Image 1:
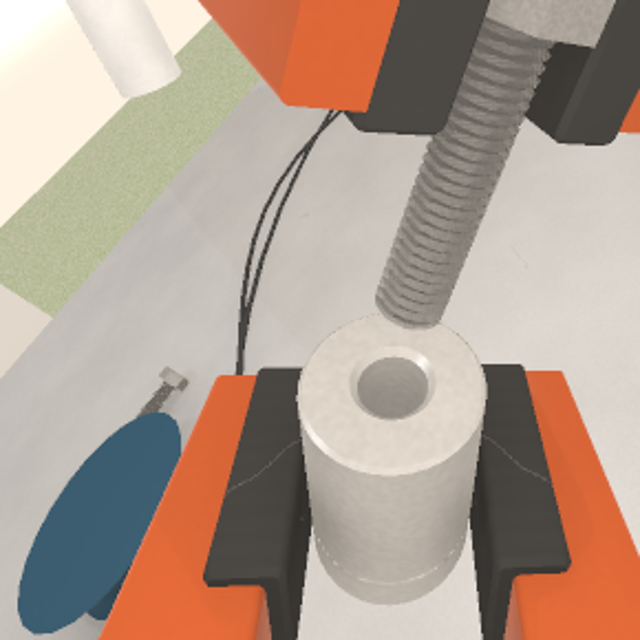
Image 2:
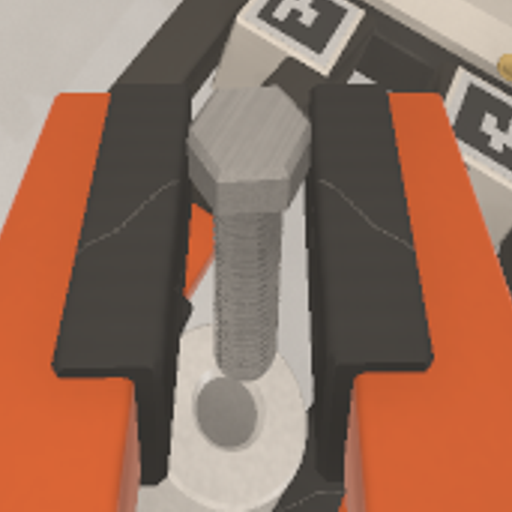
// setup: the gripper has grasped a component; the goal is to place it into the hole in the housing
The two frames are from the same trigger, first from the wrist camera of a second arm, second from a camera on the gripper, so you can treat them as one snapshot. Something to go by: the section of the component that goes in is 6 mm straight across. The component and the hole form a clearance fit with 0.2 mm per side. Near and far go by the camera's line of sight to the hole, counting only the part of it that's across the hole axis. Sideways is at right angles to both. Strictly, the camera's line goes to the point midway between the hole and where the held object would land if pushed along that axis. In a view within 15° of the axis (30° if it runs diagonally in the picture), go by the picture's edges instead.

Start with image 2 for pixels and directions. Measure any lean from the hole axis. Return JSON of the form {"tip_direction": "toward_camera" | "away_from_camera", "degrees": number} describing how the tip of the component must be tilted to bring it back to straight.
{"tip_direction": "toward_camera", "degrees": 8}
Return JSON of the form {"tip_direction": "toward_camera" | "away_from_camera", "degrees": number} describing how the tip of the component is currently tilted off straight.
{"tip_direction": "away_from_camera", "degrees": 8}
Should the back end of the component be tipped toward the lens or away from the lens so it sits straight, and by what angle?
Away from the lens, 8°
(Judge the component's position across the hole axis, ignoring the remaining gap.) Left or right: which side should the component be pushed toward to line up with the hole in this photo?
right
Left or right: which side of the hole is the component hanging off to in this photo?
left
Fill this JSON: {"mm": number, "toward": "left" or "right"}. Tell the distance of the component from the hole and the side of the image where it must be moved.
{"mm": 1.2, "toward": "right"}
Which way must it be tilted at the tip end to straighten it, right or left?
left
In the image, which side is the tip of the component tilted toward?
Right
